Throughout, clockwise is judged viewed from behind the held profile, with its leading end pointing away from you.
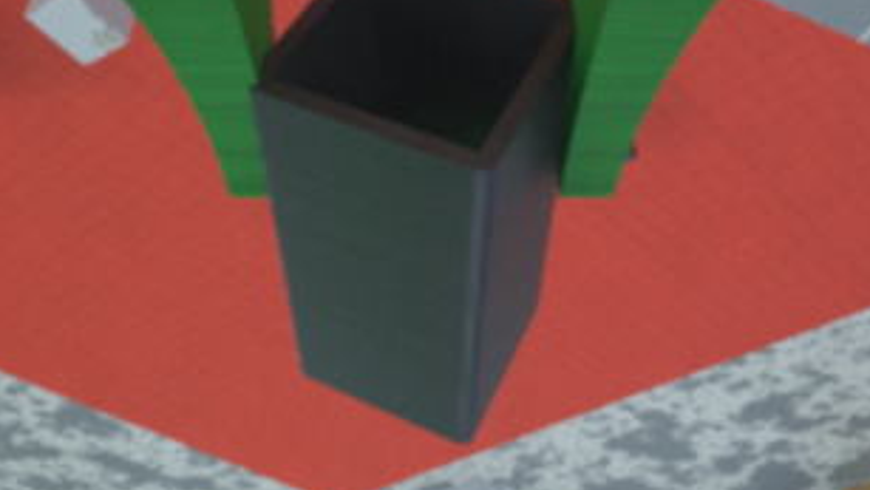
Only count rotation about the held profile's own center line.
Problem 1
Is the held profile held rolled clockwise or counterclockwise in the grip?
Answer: clockwise
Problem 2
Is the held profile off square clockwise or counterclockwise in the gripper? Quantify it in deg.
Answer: clockwise, 26°
